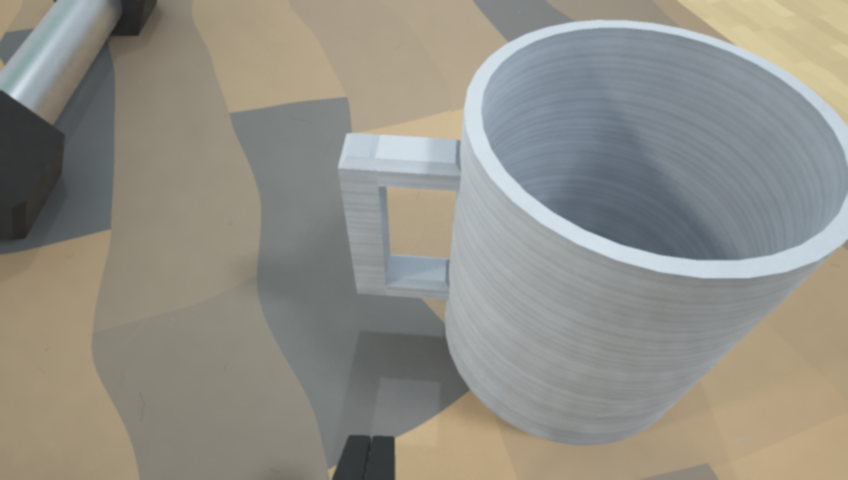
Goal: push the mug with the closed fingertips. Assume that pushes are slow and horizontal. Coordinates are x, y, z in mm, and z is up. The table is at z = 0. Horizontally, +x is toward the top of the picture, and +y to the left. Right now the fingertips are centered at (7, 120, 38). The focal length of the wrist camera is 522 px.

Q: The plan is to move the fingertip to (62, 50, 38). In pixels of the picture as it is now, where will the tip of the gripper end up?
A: (634, 263)

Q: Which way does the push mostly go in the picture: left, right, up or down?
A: right

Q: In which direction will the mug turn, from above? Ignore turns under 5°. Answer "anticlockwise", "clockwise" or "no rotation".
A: anticlockwise

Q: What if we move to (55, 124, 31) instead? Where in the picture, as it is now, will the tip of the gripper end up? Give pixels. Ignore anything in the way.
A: (370, 295)

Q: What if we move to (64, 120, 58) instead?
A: (380, 210)

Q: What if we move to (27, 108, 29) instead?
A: (425, 399)

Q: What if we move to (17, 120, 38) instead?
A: (374, 421)
